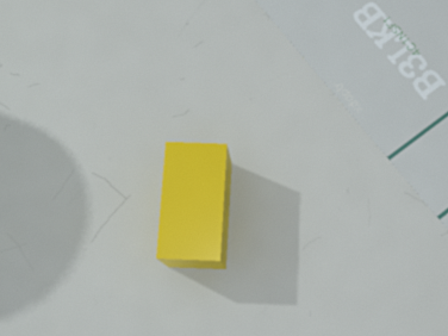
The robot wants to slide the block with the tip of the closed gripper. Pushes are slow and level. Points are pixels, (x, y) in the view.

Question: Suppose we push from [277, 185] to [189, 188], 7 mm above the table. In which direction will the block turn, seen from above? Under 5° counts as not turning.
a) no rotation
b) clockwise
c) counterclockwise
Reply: c

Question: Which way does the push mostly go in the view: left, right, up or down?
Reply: left
